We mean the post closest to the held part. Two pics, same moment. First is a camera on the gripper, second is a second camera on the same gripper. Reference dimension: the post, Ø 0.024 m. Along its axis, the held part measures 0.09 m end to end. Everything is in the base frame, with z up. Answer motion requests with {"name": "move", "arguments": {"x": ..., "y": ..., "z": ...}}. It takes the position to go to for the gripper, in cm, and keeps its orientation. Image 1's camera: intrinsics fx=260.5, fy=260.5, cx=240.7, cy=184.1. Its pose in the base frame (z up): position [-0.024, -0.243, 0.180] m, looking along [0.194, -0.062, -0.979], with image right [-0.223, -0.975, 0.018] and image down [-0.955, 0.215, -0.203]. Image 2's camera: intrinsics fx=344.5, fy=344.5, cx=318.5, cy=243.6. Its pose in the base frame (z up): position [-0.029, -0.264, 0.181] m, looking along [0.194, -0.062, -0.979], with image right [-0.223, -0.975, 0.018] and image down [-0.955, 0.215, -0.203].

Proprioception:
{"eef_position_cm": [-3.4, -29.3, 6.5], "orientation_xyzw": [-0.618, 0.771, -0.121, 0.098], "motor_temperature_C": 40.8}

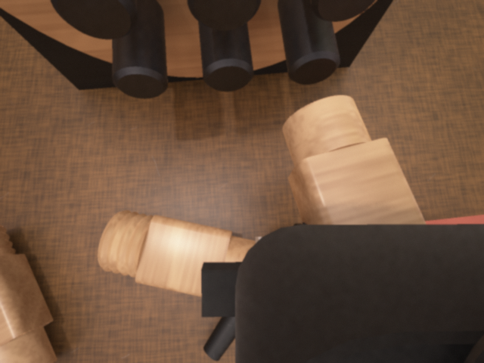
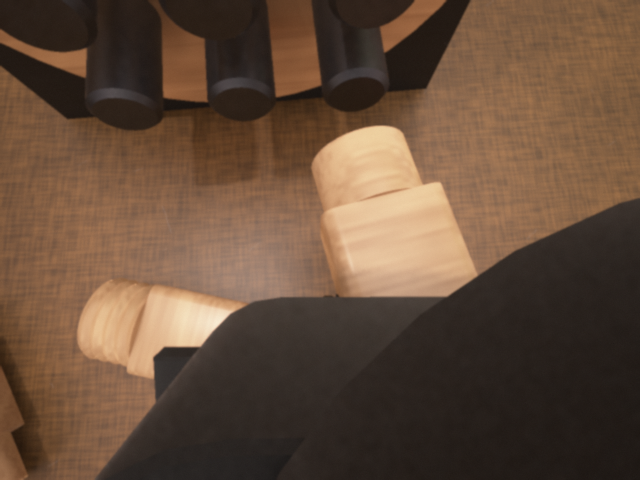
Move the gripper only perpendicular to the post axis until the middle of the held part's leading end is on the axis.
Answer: {"name": "move", "arguments": {"x": -3.4, "y": -29.6, "z": 6.5}}
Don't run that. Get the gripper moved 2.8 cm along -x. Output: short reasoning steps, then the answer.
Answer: Now at [-3.4, -29.3, 6.5]
Move by [-2.8, 0.0, 0.0]
x: -3.4 - 2.8 = -6.2
y: -29.3 + 0.0 = -29.3
z: 6.5 + 0.0 = 6.5
=> {"name": "move", "arguments": {"x": -6.2, "y": -29.3, "z": 6.5}}
